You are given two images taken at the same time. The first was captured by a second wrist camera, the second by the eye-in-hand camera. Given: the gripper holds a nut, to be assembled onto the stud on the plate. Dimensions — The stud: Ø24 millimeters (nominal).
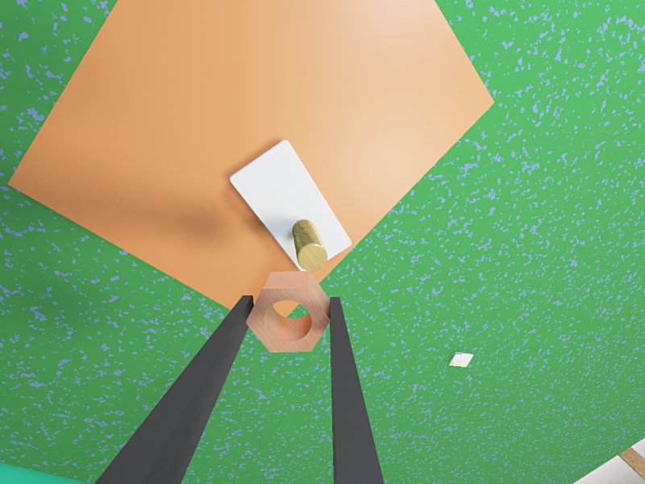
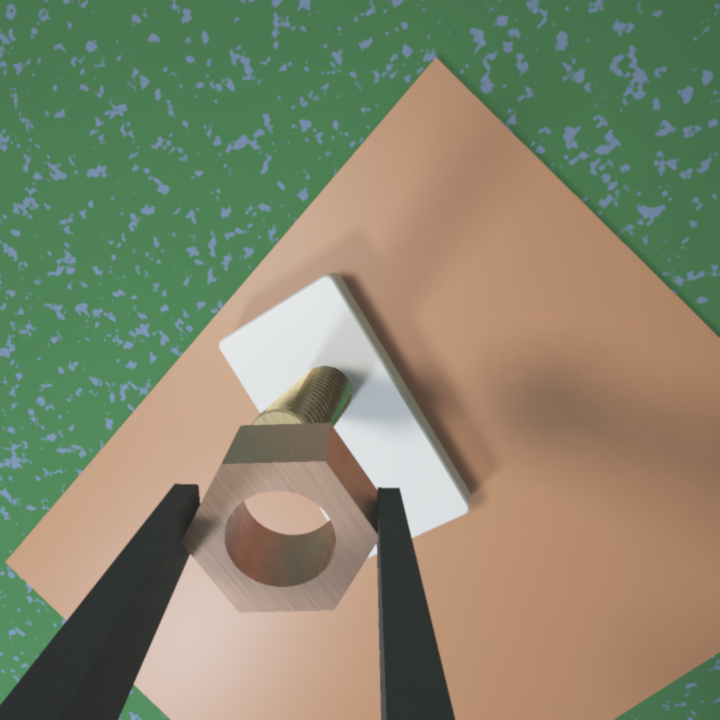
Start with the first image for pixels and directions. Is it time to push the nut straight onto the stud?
Not yet. Swing the nut's back end 10 degrees to the right and 6 degrees further from the camera, pivoting on its leading end. Move the nut 18.7 mm to the right and 1.9 mm nearer to the camera. Then slide it straight on.
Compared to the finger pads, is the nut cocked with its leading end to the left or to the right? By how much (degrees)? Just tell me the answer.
0 degrees
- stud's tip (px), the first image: (312, 258)
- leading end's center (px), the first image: (292, 300)
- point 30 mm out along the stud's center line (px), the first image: (319, 278)
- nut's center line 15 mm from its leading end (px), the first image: (289, 315)
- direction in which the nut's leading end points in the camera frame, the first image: [0.01, -0.31, 0.95]
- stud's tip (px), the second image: (279, 442)
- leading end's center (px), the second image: (291, 492)
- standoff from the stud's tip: 44.8 mm
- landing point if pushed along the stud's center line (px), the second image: (332, 433)
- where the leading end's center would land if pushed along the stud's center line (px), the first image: (289, 265)
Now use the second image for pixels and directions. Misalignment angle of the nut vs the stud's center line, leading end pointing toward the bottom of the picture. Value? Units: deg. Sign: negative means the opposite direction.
-5
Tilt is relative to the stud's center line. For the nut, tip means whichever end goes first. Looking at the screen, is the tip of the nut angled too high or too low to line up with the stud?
Too high
